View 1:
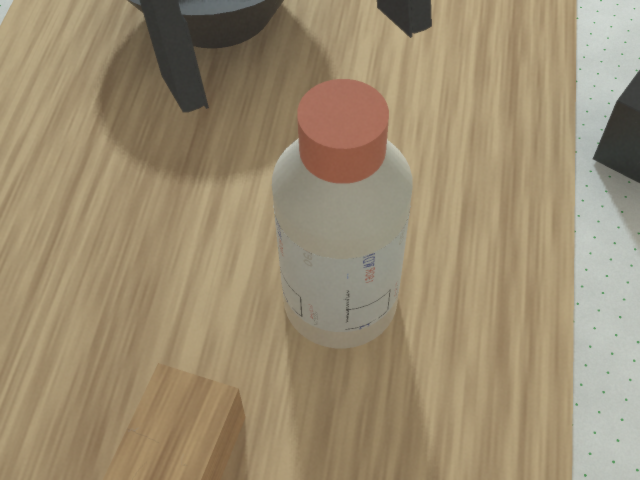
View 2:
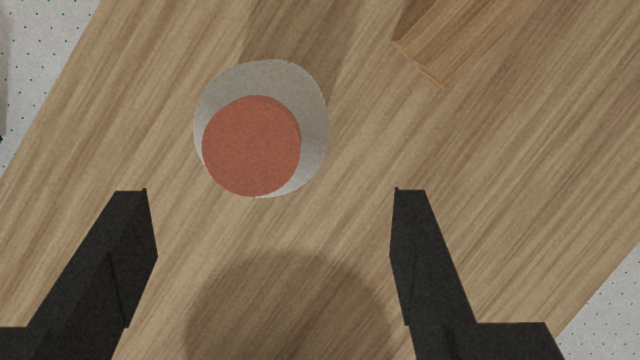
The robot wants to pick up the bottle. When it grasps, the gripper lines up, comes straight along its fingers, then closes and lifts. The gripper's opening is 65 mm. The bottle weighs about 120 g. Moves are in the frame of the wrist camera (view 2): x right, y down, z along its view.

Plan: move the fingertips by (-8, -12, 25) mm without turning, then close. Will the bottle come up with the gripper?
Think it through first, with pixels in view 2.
Open fingertips: (153, 179) and (357, 179)
Their height above the table: 99 mm
Way in: clear.
The fingers overlap it by 17 mm from their tips.
Width at the pads: 27 mm
Once gripped, the pads press on it about 10° from head-on.
Weight: about 120 g
Center of mass: (268, 120)
The pads can hold that.
Answer: Yes

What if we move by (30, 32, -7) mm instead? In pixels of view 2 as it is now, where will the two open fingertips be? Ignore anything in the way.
(260, 347) and (510, 345)

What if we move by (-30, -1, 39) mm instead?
(103, 209) and (291, 209)
